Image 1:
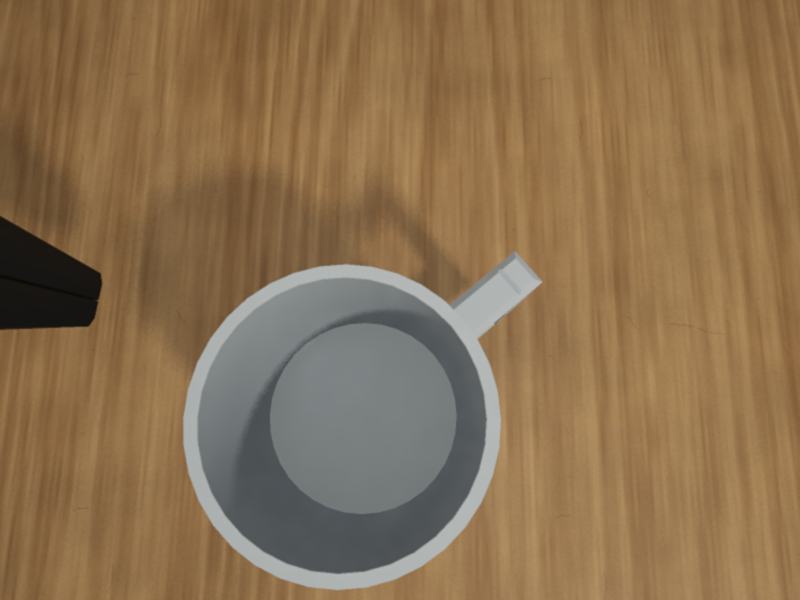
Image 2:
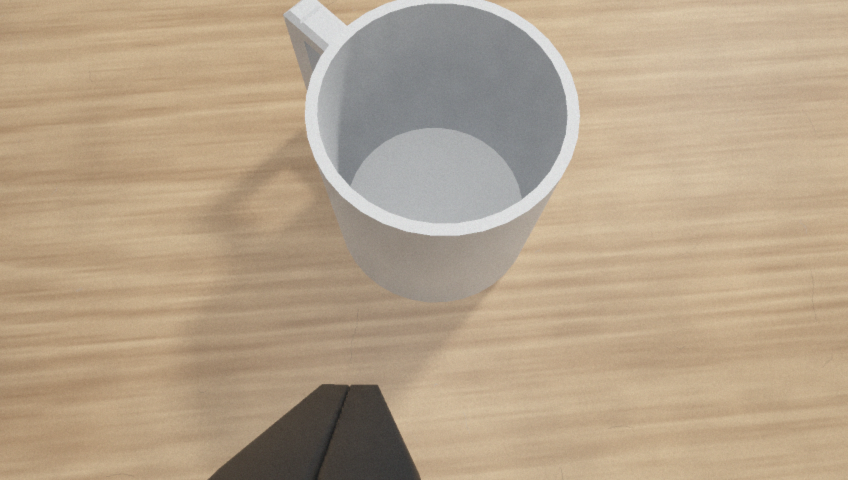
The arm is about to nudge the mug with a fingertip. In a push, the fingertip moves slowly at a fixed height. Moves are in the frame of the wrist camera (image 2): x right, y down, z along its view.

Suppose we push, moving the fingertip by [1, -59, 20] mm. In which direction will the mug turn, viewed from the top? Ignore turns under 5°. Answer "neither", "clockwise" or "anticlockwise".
clockwise
